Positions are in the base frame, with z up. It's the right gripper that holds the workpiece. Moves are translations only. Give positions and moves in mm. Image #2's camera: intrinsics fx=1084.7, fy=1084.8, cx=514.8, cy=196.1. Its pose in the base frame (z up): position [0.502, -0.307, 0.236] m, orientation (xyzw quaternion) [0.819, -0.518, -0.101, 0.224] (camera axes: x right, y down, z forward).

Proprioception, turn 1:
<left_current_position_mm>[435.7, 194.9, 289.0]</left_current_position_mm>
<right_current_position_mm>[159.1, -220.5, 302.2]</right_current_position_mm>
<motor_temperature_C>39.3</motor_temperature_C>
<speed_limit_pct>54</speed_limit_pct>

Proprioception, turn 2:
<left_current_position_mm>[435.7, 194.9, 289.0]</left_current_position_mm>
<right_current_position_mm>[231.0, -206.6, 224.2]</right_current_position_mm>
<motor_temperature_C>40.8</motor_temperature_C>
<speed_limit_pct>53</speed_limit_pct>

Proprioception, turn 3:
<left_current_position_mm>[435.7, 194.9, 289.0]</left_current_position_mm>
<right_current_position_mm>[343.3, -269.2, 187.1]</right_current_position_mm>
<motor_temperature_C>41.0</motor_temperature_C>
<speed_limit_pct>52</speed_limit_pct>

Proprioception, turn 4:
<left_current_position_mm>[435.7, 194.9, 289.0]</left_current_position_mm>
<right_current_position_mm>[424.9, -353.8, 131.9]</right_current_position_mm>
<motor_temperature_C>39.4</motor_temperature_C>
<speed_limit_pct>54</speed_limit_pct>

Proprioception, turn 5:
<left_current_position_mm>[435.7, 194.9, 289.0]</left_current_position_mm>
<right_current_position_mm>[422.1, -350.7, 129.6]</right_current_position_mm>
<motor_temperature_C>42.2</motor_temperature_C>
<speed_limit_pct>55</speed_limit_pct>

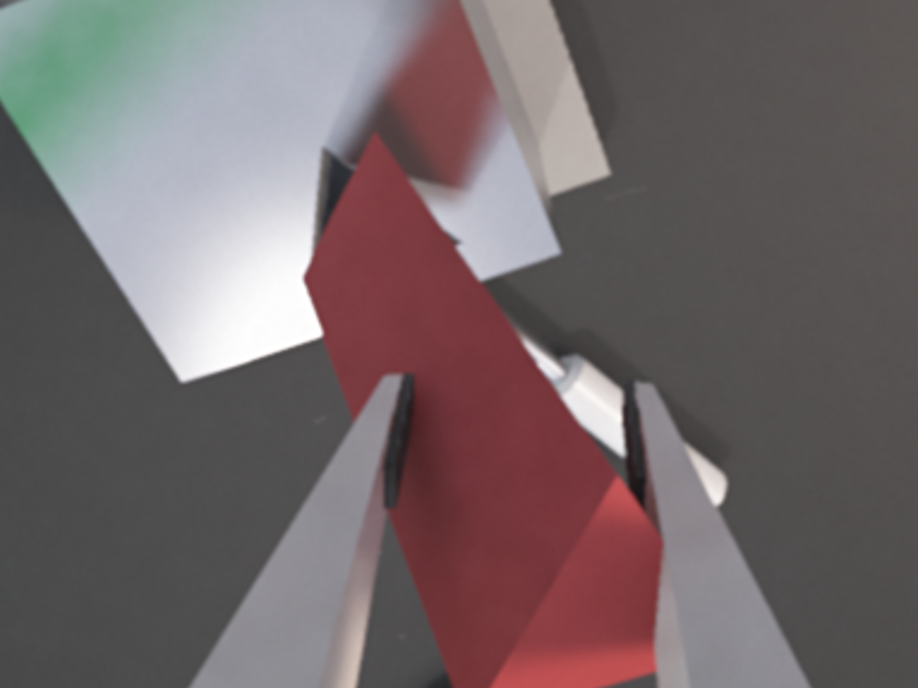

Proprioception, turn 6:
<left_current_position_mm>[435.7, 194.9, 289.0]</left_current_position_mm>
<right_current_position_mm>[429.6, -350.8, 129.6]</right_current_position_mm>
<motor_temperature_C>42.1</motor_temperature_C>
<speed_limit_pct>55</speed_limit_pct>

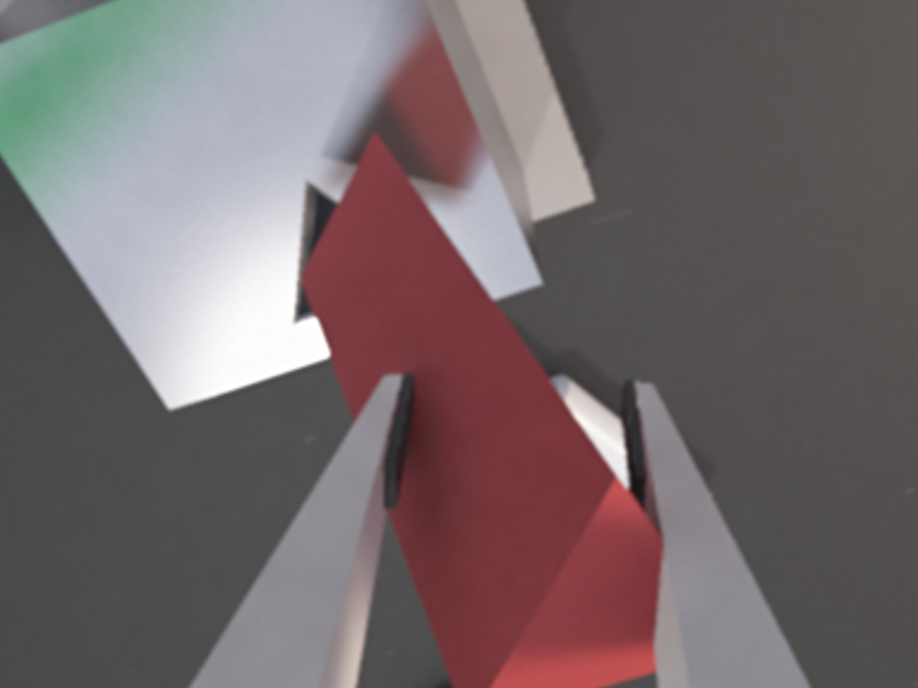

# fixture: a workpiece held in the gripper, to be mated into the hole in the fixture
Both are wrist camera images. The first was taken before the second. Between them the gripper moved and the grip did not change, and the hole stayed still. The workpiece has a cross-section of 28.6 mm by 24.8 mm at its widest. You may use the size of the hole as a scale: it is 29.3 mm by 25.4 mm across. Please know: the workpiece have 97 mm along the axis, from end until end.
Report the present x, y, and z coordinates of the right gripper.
[429.6, -350.8, 129.6]

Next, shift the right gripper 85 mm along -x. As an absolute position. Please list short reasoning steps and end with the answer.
Now at [429.6, -350.8, 129.6]
Move by [-85.0, 0.0, 0.0]
x: 429.6 - 85.0 = 344.6
y: -350.8 + 0.0 = -350.8
z: 129.6 + 0.0 = 129.6
So: [344.6, -350.8, 129.6]

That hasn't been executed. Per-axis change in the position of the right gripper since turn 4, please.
[4.7, 3.0, -2.3]
